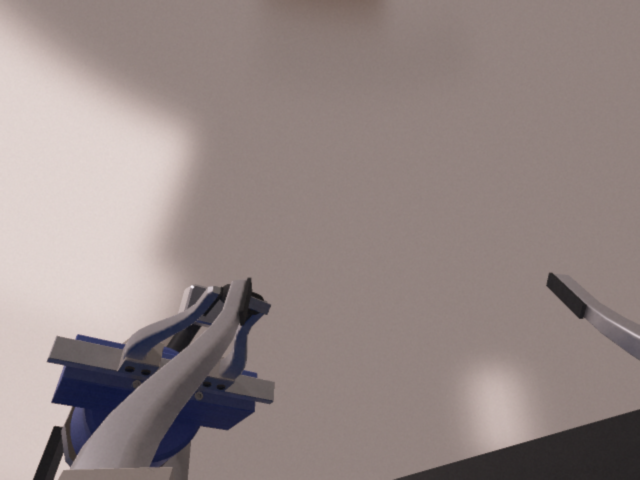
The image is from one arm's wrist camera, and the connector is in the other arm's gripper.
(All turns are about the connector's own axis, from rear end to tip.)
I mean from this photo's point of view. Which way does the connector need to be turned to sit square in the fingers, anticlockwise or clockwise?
Anticlockwise
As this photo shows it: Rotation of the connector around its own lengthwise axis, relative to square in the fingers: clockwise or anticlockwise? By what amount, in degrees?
5° clockwise
